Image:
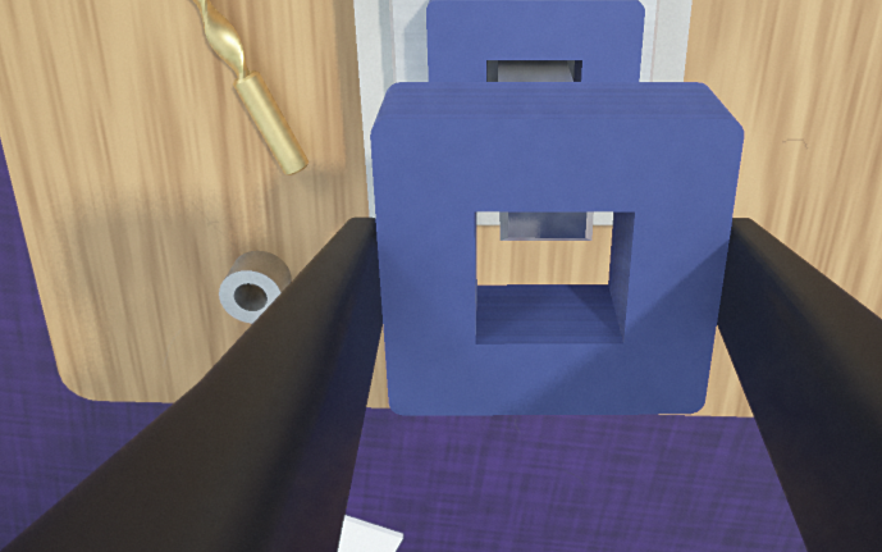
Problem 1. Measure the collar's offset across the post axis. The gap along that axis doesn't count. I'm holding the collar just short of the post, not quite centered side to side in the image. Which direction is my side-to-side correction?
Rightward.
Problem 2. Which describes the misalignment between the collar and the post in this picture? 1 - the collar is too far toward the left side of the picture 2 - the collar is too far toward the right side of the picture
1
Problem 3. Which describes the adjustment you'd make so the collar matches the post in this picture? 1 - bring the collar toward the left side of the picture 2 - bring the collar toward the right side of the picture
2
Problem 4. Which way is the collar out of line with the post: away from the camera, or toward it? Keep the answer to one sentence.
It is out of line toward the camera.
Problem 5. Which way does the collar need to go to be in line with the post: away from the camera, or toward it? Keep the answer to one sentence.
It needs to go away from the camera.
